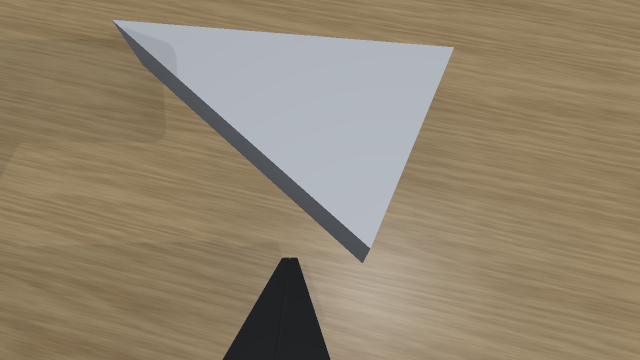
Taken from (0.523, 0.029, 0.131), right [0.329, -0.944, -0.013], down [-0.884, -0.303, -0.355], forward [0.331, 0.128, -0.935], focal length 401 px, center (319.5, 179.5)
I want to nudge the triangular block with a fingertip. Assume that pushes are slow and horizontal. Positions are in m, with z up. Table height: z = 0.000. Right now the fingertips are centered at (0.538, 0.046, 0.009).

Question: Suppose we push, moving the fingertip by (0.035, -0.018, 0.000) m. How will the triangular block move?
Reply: It slides, and turns counterclockwise by about 20° (seen from above).

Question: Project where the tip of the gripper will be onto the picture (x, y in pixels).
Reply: (379, 179)

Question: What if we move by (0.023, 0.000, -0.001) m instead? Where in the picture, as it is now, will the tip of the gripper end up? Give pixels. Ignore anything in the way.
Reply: (315, 198)

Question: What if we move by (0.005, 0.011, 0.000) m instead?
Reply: (261, 238)
